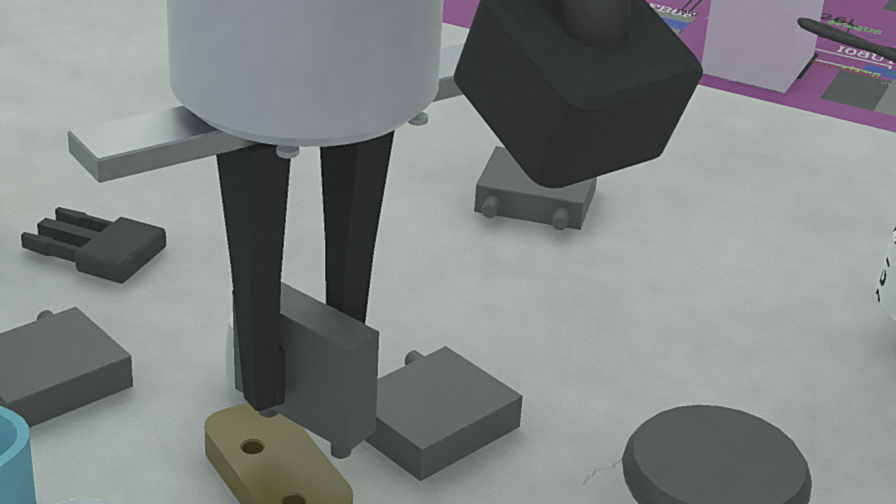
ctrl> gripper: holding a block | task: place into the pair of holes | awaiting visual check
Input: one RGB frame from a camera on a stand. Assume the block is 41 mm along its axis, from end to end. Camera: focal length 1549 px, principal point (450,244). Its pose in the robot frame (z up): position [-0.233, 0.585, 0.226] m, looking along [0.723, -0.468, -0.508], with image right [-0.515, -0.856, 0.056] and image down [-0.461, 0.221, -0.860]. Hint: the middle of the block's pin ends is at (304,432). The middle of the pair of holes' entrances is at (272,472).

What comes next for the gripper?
Swing the block's tail end 4 deg further from the camera, pivoting on its leading end. Twist it 23 deg clockwise, as seen from its tail end. Move the block 8.3 mm to the left and 4.5 mm nearer to the camera. Then slide it straight in.
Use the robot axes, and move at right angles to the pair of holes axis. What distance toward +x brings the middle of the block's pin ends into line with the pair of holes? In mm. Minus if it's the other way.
-0.4
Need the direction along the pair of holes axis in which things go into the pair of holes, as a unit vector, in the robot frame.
[0.00, 0.00, -1.00]
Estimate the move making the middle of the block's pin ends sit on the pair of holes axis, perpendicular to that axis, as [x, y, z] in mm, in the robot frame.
[-0.4, 9.5, 0.0]
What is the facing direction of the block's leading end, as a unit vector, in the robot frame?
[0.05, -0.03, -1.00]
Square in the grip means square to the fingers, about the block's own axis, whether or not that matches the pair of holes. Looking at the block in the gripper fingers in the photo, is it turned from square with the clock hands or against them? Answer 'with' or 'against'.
against
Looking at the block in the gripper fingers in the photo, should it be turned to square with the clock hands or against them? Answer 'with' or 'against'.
with
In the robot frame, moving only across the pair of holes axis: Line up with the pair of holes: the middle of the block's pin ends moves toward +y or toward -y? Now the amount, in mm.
+y, 9.5 mm
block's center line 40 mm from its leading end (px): (304,312)
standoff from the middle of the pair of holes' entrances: 9.9 mm
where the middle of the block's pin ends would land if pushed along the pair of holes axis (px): (303,461)
